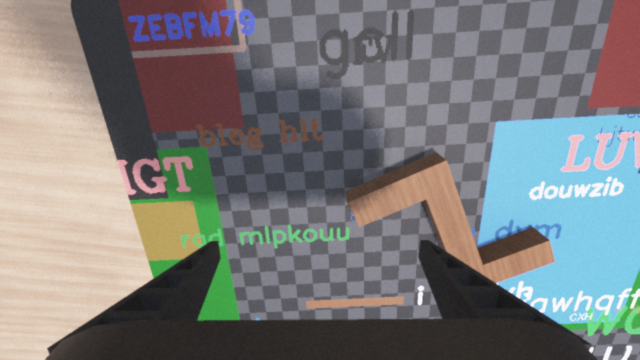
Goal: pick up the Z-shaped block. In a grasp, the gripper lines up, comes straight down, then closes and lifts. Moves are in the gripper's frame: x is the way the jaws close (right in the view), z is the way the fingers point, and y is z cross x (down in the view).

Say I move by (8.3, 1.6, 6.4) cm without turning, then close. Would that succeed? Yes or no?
No

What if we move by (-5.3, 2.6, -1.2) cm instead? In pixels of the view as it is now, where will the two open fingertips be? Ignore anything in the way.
(89, 320) and (292, 319)

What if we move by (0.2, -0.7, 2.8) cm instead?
(238, 205) and (408, 204)

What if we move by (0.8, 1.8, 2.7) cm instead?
(254, 249) and (415, 248)
